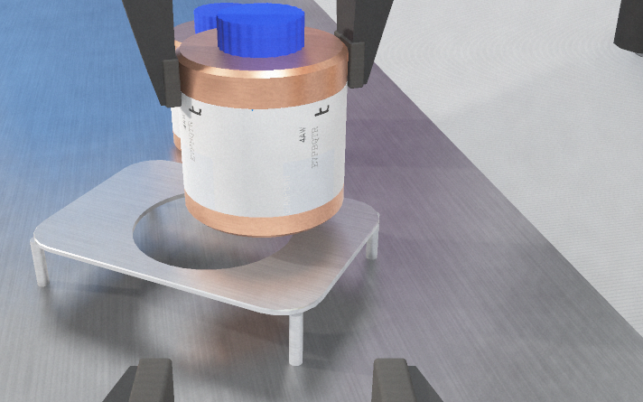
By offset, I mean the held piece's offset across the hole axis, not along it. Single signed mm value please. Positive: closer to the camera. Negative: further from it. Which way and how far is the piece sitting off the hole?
-3.5
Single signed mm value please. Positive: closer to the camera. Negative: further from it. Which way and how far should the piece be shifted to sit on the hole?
3.5
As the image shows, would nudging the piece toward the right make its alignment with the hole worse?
Yes
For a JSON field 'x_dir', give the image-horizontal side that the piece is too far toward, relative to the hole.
right
